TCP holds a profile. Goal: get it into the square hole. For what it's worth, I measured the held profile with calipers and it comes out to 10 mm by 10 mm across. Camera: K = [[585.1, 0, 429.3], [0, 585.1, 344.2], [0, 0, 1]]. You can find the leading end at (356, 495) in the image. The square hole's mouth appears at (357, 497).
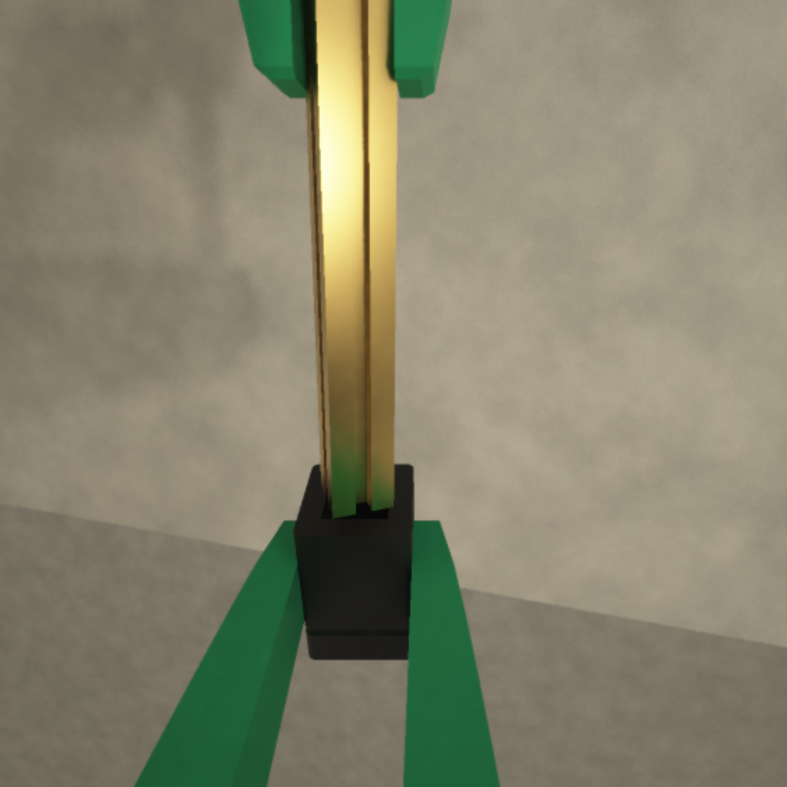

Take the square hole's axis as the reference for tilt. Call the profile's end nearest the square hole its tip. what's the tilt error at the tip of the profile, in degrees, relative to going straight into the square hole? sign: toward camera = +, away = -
+5.0°

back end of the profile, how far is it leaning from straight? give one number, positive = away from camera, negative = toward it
+5.0°

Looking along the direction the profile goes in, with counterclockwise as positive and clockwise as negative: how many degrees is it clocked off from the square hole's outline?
20.2°

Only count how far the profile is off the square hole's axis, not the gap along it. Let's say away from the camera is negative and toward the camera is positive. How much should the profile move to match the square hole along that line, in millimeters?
-2 mm

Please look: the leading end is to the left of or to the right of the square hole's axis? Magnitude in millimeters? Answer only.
0 mm

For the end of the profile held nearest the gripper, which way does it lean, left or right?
right

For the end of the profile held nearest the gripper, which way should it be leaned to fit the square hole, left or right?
left

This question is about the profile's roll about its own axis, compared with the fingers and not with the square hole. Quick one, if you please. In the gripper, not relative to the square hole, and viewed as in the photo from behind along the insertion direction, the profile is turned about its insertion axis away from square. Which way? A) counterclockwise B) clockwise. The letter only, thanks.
A

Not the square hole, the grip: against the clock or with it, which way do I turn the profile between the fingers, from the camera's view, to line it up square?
with

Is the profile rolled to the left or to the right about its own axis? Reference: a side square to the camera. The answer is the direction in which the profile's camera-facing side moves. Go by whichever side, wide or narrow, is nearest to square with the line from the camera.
Right

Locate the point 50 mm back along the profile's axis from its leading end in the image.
(351, 186)

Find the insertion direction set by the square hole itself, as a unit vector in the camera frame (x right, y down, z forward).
[0.00, 0.91, 0.42]

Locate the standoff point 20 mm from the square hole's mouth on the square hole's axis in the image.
(351, 395)

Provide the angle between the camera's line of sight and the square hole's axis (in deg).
51.0°

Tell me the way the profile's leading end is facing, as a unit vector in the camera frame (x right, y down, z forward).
[-0.03, 0.94, 0.33]

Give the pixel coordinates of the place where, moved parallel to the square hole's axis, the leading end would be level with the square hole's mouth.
(357, 505)

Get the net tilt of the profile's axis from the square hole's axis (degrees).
5.6°
